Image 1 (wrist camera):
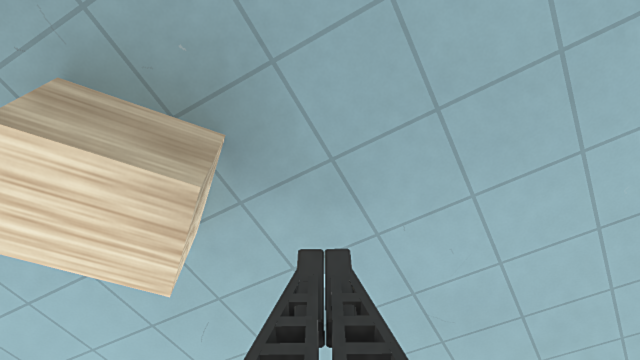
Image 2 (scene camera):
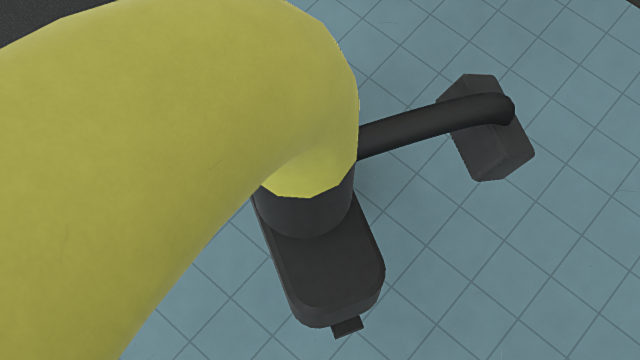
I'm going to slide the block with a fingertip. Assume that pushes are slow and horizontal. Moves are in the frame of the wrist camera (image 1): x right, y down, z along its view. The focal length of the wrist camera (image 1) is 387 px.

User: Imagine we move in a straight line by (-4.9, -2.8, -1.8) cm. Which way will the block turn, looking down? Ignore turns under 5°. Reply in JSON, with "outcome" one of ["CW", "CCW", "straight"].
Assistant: {"outcome": "CCW"}

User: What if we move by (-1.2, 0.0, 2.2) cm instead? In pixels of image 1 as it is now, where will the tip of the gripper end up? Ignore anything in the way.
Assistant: (288, 248)

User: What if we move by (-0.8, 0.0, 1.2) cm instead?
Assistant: (300, 254)

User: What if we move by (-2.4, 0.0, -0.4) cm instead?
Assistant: (242, 264)
